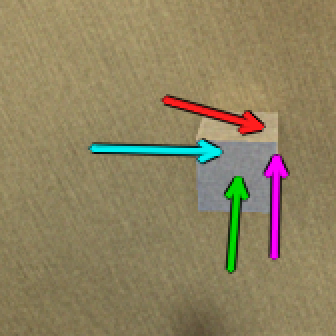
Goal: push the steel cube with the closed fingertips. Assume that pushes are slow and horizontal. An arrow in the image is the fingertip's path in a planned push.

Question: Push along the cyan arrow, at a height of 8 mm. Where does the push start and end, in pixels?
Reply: From (93, 148) to (217, 151)

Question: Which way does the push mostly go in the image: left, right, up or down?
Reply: right

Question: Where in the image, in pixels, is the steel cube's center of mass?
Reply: (239, 160)

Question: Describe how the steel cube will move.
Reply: It slides along with almost no turn.
